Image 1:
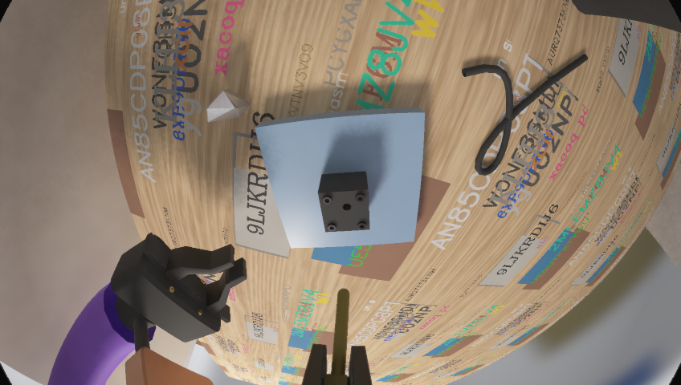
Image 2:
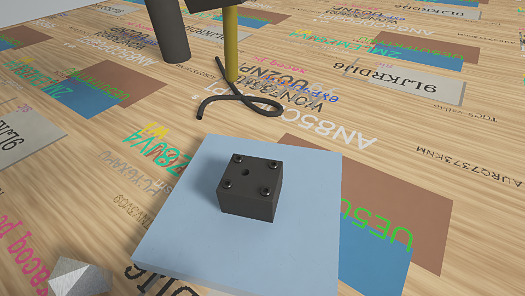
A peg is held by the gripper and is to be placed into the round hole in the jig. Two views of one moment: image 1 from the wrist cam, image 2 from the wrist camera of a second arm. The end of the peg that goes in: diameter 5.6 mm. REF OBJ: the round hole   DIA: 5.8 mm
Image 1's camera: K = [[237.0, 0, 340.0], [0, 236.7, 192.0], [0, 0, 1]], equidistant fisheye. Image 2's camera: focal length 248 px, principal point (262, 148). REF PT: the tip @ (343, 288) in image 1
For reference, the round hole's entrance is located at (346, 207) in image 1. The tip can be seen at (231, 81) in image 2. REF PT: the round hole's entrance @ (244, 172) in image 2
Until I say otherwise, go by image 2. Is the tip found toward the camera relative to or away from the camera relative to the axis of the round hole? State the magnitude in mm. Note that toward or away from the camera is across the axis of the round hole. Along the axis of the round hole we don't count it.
toward, 0.1 mm
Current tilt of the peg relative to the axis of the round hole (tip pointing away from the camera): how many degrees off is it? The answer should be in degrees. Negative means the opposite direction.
4.8
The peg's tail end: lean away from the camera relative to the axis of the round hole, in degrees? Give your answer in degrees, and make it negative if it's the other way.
-4.8
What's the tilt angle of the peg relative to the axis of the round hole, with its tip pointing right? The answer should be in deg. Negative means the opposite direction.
-5.1
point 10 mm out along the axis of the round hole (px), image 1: (346, 216)
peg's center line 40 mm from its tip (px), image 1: (338, 374)
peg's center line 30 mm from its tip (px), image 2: (229, 10)
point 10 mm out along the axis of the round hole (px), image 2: (243, 161)
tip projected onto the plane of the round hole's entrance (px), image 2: (243, 172)
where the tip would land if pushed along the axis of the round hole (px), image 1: (346, 206)
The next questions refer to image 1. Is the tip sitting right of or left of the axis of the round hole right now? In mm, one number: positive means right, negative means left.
-0.4
